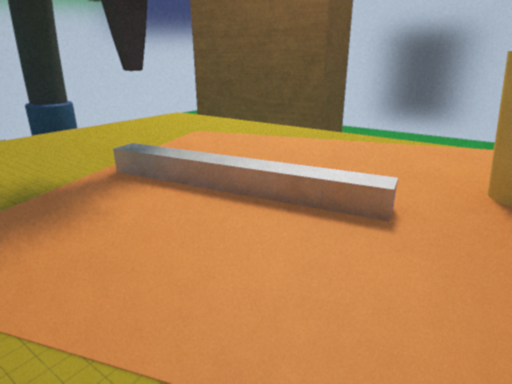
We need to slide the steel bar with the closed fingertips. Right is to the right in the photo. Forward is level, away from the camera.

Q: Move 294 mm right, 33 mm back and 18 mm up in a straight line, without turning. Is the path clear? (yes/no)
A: yes
